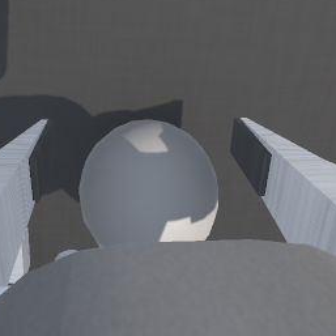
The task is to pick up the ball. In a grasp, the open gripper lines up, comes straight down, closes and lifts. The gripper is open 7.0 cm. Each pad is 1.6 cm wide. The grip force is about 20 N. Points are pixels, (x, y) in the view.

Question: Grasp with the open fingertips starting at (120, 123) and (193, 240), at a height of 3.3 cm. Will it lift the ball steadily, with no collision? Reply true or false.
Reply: true
